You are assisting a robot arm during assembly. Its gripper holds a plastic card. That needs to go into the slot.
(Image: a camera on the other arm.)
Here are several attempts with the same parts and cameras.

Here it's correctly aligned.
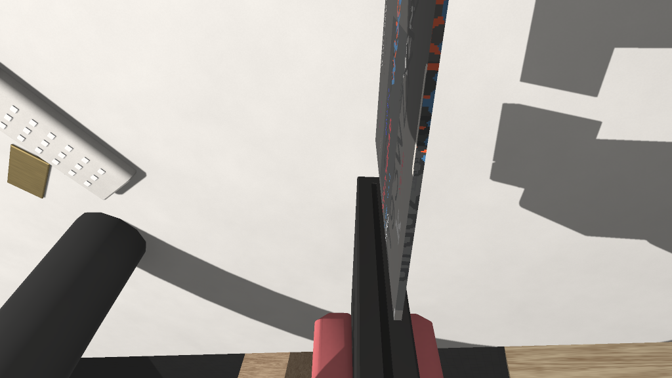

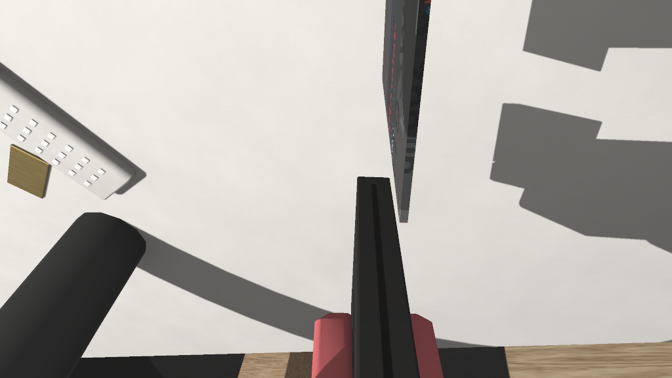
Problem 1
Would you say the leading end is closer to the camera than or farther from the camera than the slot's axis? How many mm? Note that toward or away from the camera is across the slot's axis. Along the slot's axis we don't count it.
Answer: 3.2 mm farther
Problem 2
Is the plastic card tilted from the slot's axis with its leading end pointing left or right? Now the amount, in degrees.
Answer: 1° right
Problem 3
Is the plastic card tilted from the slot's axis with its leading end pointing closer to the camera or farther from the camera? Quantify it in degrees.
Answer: 3° farther
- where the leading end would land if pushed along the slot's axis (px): (379, 241)
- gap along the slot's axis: 24.6 mm

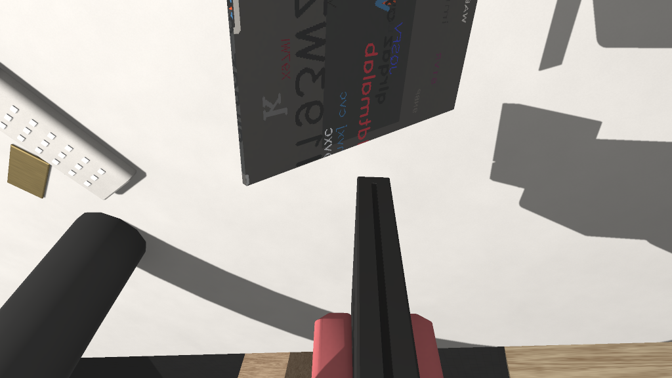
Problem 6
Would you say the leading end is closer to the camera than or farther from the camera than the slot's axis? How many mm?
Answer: 5.7 mm farther
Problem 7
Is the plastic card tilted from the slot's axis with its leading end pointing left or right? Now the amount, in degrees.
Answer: 2° left
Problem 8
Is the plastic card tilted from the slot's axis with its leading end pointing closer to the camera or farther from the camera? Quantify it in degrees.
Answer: 0°
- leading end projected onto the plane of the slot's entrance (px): (367, 232)
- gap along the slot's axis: 21.2 mm

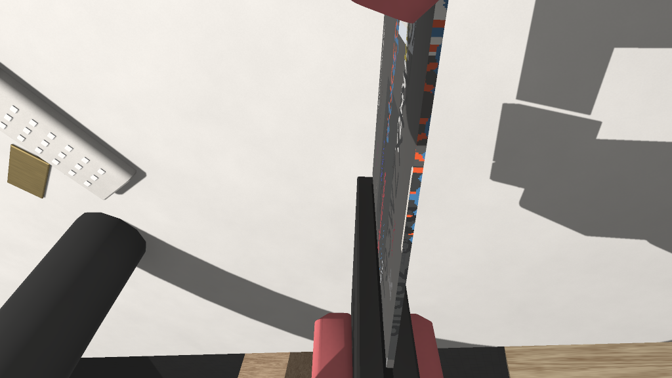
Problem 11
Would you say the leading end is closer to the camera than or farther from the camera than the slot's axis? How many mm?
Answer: 0.1 mm farther
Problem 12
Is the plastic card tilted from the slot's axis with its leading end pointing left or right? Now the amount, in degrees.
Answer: 0°
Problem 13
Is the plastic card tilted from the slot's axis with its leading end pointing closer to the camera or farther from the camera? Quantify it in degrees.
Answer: 0°
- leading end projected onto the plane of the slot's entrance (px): (378, 250)
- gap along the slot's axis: 2.6 mm

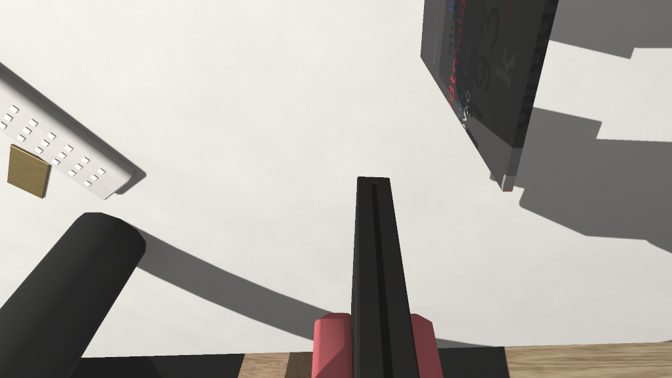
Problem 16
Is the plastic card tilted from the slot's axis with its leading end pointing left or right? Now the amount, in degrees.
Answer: 3° right
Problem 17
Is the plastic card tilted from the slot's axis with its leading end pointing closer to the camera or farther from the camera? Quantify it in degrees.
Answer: 2° farther
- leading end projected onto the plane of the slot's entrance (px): (422, 252)
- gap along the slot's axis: 30.5 mm

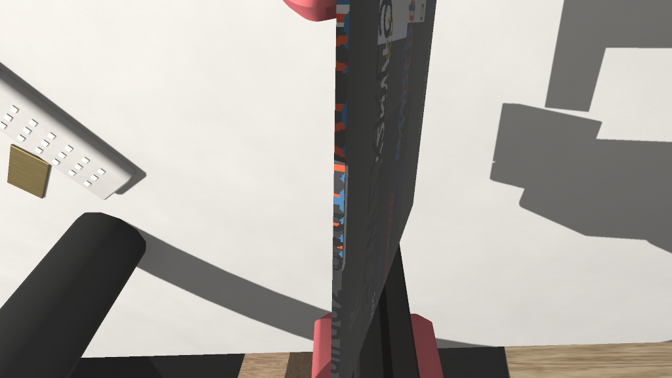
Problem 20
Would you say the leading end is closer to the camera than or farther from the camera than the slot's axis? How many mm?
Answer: 8.6 mm closer
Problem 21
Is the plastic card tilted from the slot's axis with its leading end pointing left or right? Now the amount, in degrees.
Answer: 1° right
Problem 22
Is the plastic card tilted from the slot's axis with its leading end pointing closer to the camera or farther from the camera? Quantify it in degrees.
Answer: 5° closer
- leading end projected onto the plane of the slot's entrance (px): (385, 283)
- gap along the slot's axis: 2.6 mm

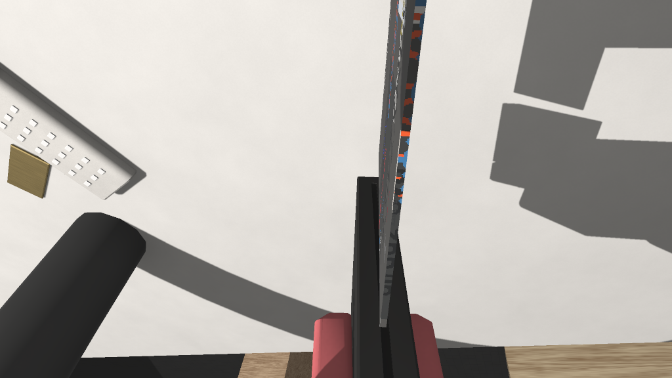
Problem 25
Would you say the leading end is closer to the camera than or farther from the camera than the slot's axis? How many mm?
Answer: 5.1 mm farther
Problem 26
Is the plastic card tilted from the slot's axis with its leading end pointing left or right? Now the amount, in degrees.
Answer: 0°
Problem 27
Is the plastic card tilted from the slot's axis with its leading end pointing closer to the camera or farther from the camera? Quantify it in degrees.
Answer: 1° farther
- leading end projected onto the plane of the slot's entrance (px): (379, 235)
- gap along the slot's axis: 4.9 mm

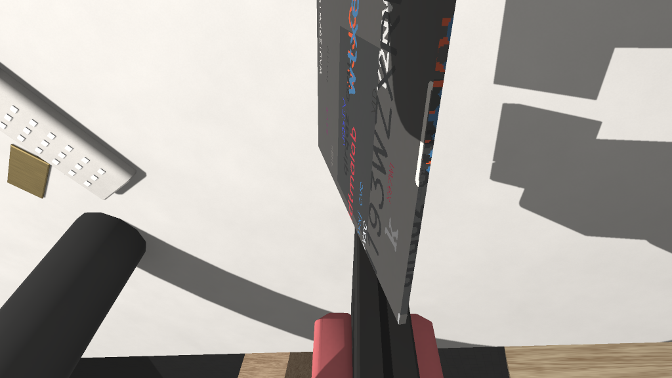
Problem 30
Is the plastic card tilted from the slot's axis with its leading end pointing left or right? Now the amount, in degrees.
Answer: 0°
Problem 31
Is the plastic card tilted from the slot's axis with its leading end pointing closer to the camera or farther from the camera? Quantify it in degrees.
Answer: 0°
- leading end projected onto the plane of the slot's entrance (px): (346, 250)
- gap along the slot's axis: 10.2 mm
